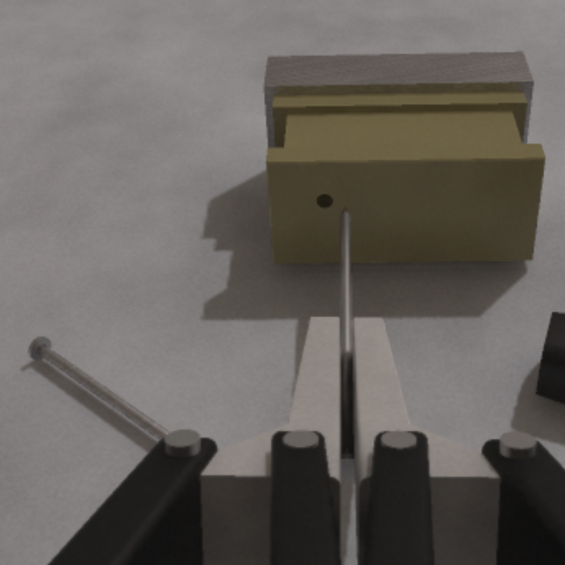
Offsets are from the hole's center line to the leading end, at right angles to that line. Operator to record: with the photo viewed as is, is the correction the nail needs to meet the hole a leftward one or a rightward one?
Leftward
